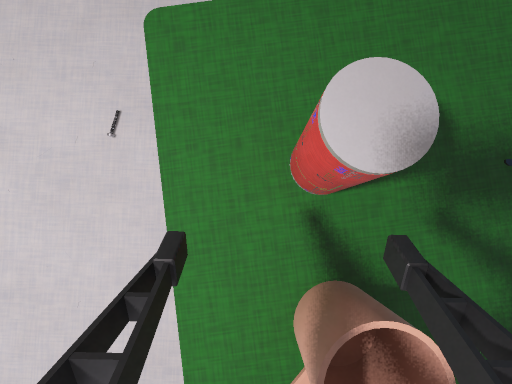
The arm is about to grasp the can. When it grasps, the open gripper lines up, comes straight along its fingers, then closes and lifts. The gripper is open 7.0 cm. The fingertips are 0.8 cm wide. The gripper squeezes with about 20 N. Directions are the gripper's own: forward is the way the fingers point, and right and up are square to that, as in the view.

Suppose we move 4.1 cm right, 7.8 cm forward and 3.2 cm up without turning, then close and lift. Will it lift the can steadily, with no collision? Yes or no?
Yes

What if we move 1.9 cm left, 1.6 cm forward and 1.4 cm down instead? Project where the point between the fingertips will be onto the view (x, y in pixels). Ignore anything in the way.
(237, 250)

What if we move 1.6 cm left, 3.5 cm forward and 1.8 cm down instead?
(246, 232)

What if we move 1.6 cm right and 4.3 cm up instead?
(346, 126)

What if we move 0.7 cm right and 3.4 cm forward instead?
(296, 201)

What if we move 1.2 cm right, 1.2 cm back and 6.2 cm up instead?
(353, 55)

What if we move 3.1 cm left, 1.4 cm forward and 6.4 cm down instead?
(212, 337)

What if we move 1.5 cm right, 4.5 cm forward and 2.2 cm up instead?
(313, 147)

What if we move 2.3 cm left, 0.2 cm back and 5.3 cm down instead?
(224, 351)
